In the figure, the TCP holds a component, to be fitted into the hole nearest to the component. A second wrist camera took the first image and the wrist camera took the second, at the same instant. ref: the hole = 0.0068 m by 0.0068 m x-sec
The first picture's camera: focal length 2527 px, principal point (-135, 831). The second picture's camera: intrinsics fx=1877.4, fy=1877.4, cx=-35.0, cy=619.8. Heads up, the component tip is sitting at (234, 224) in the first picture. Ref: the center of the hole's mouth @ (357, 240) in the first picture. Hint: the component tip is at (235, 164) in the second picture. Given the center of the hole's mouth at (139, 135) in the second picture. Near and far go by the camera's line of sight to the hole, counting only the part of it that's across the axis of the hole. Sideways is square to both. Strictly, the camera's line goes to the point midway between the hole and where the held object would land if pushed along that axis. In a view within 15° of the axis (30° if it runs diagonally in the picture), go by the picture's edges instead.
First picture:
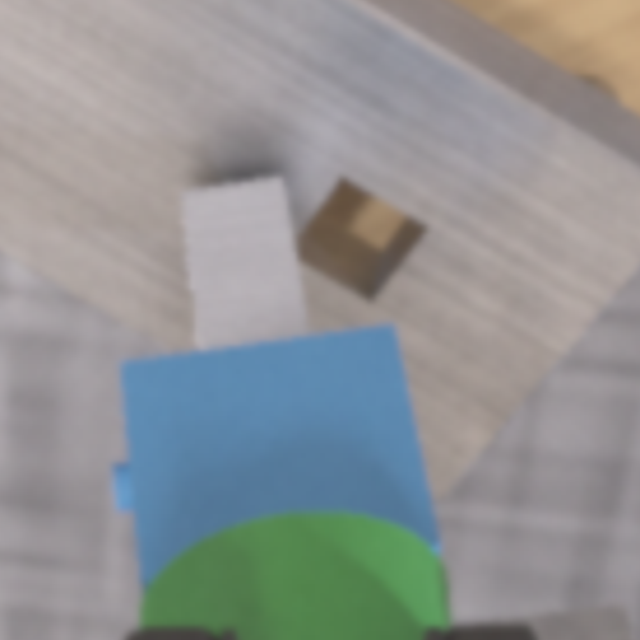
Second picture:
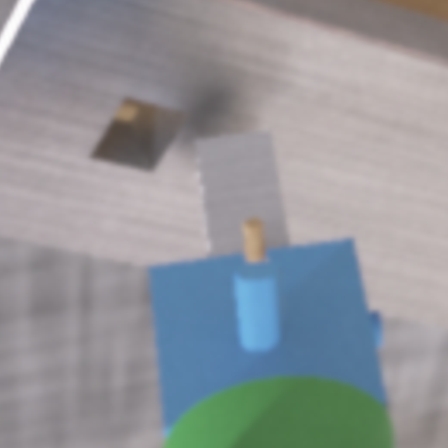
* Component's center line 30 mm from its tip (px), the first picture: (282, 539)
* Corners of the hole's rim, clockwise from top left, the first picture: (341, 175), (429, 227), (371, 303), (285, 253)
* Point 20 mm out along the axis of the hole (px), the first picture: (323, 408)
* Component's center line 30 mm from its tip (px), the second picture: (269, 396)
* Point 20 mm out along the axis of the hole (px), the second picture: (209, 295)
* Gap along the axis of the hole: 3.3 mm
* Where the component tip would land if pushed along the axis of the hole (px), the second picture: (223, 140)
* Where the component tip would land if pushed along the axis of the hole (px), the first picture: (241, 198)

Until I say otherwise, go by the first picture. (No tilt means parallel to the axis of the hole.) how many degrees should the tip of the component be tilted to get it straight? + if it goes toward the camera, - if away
-4°

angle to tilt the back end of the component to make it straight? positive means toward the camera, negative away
+4°

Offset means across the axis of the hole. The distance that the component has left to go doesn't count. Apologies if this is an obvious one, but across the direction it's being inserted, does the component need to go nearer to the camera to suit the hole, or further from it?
further

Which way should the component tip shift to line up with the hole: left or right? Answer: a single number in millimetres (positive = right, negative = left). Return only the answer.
8.0

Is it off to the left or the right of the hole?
left

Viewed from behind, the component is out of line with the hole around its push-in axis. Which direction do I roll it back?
Clockwise

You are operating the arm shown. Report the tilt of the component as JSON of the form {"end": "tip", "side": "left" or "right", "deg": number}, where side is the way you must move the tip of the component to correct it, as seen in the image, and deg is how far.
{"end": "tip", "side": "right", "deg": 14}

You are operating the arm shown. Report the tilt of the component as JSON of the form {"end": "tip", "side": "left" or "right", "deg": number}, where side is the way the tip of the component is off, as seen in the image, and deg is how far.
{"end": "tip", "side": "left", "deg": 14}
